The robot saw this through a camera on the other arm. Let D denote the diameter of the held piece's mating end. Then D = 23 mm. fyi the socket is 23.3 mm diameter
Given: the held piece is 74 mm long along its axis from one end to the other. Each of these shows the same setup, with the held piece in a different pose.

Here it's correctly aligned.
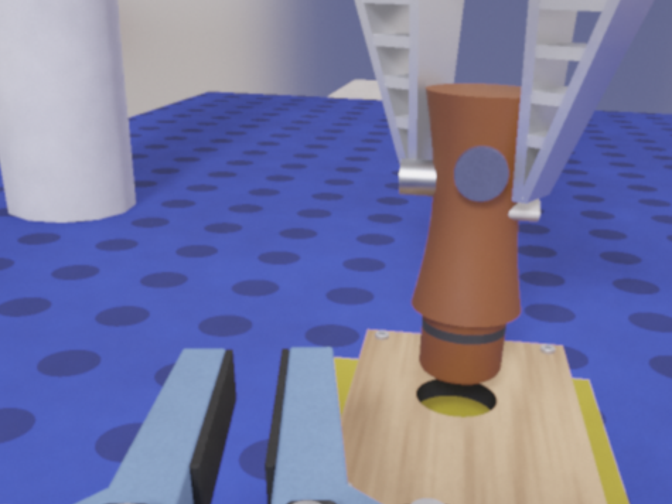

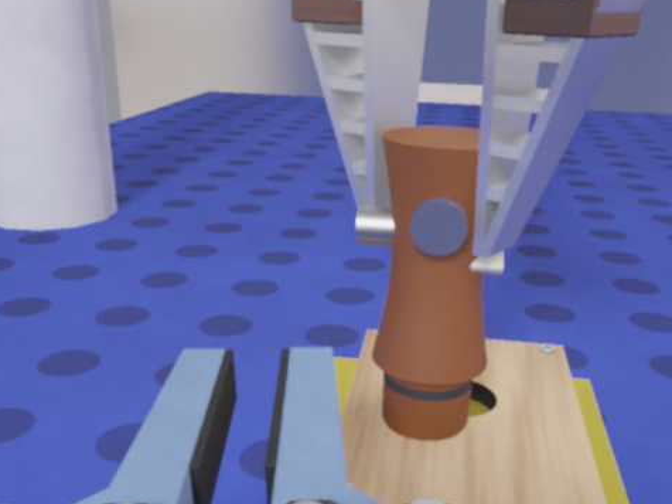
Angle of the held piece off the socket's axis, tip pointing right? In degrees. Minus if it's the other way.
0
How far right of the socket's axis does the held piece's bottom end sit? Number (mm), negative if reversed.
-8.2
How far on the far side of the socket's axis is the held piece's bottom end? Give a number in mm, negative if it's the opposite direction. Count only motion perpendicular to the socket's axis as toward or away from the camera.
-16.3
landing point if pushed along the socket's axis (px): (423, 422)
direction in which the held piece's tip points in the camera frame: [-0.03, 0.90, 0.42]

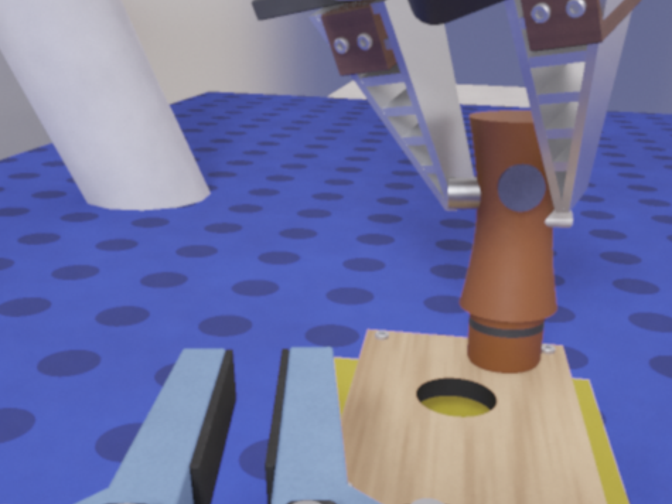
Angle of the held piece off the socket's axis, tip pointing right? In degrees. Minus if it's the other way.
2
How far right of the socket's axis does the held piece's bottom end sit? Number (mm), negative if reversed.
12.5
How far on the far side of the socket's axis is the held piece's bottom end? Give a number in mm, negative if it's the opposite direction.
27.2
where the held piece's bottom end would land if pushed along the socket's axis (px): (502, 360)
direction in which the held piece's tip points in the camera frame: [0.01, 0.92, 0.40]

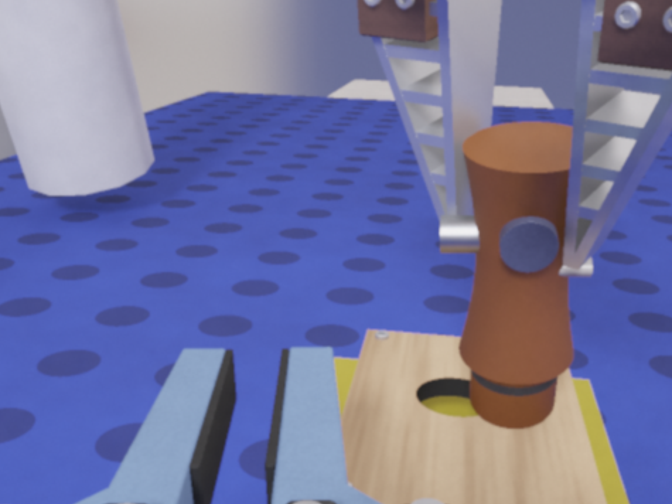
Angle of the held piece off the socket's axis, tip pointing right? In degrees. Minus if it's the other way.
3
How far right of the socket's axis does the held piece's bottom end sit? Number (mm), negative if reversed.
15.4
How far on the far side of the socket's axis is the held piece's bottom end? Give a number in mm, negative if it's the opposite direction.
-3.8
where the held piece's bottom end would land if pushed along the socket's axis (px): (510, 410)
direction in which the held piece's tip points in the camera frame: [0.07, 0.81, 0.58]

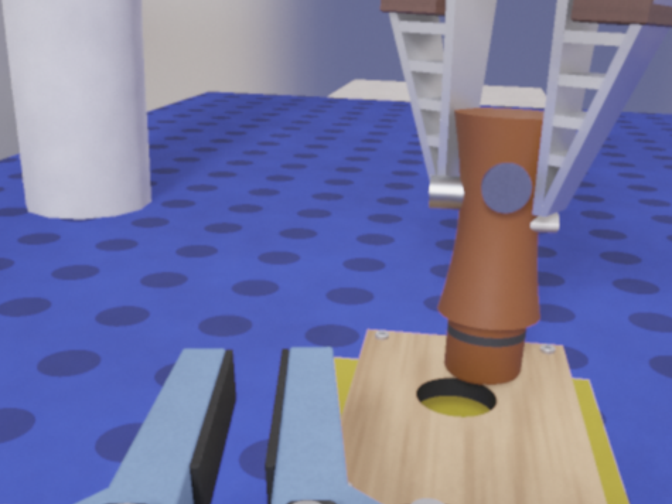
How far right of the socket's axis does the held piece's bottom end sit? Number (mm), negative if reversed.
6.5
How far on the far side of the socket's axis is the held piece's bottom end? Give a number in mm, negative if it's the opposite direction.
13.8
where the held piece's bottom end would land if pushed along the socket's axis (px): (480, 377)
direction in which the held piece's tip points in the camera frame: [-0.03, 0.92, 0.38]

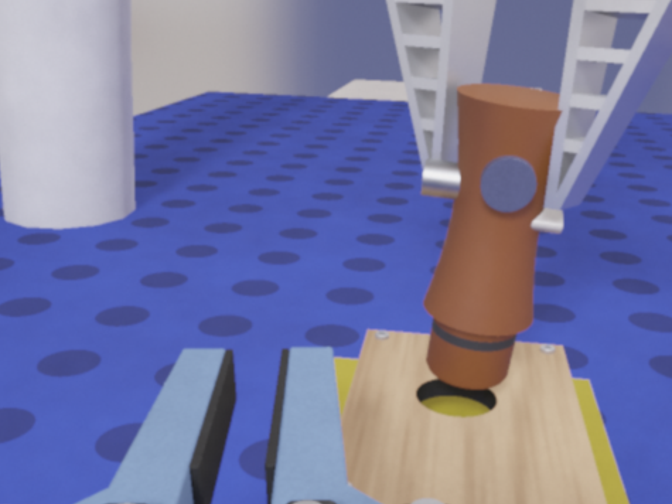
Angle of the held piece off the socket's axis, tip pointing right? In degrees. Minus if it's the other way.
-4
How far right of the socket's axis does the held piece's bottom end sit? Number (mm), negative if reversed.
1.9
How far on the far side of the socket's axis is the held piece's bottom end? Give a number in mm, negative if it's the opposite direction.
-0.6
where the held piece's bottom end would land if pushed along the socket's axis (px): (462, 398)
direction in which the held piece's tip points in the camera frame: [-0.10, 0.87, 0.48]

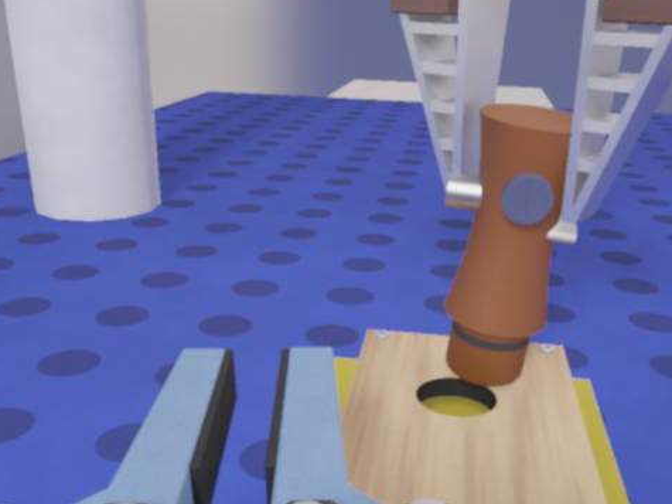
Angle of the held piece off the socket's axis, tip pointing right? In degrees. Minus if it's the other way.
-5
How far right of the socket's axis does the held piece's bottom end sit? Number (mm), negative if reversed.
6.7
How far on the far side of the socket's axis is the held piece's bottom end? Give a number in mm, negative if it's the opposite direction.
14.2
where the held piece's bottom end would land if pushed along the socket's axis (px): (481, 376)
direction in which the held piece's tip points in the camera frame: [-0.10, 0.87, 0.49]
